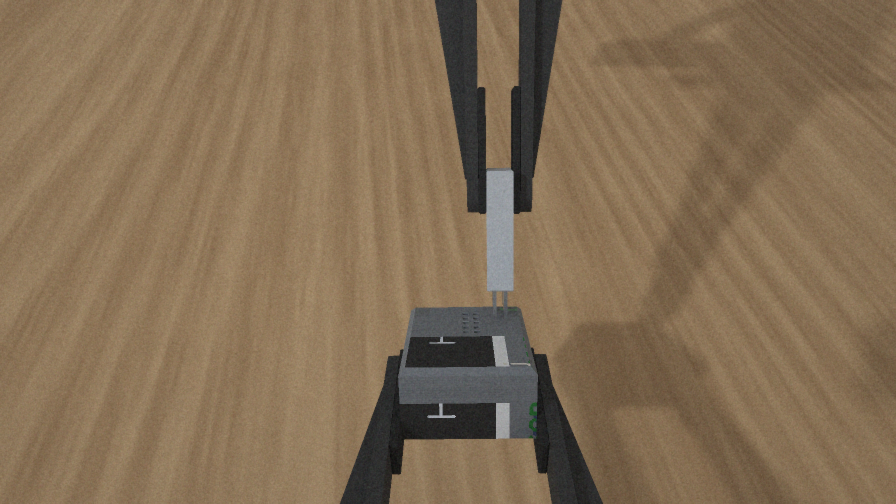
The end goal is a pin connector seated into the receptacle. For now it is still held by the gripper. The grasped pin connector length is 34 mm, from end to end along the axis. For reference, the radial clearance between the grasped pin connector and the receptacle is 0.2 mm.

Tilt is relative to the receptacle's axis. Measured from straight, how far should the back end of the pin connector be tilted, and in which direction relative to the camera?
6°, toward the camera
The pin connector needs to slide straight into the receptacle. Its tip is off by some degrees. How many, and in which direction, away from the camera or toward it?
6 degrees, toward the camera.
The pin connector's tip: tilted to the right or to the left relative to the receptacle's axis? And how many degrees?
0°
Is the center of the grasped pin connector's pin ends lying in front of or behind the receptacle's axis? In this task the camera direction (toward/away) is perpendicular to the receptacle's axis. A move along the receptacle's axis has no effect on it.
behind
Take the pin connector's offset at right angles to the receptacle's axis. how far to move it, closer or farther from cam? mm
closer, 5.9 mm
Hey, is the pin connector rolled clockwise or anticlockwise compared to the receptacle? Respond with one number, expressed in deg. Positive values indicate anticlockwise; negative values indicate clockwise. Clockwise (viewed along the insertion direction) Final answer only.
-2
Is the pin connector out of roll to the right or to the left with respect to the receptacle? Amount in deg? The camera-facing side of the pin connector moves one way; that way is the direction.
left, 2°
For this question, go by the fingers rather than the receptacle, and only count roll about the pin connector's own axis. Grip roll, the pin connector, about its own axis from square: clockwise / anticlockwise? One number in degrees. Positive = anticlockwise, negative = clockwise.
0
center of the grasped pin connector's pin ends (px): (499, 309)
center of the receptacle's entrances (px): (471, 322)
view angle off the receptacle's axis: 66°
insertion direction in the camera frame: [0.02, 0.95, 0.30]
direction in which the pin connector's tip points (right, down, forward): [0.02, 0.98, 0.19]
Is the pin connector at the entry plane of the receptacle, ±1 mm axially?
yes
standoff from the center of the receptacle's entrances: 0.8 mm
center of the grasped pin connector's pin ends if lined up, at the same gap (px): (471, 319)
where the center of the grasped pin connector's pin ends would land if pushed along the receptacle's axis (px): (499, 312)
